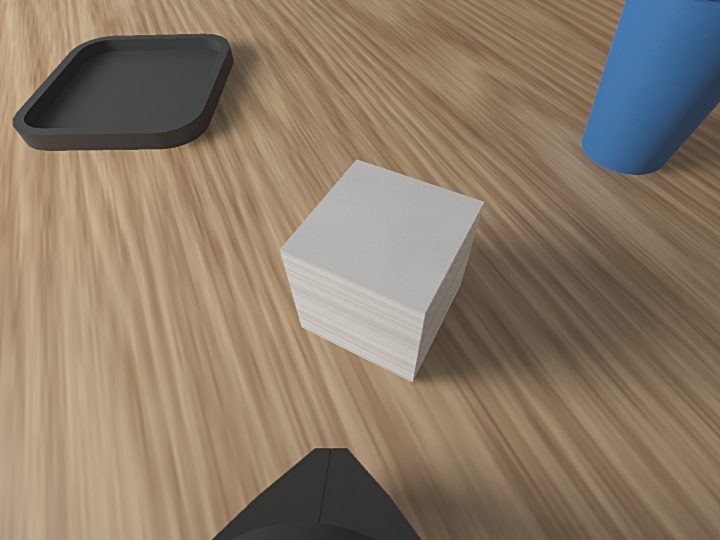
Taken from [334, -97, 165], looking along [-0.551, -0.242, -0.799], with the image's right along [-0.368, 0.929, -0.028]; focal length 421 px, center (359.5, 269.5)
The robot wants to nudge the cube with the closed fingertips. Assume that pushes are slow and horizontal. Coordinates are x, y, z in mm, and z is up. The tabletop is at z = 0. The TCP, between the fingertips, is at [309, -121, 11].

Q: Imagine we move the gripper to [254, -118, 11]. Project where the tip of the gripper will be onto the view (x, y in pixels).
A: [394, 335]

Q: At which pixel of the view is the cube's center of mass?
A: [384, 270]

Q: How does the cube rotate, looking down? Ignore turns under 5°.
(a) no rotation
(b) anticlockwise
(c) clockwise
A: b

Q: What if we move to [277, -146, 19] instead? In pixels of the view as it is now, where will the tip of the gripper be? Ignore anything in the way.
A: [305, 354]
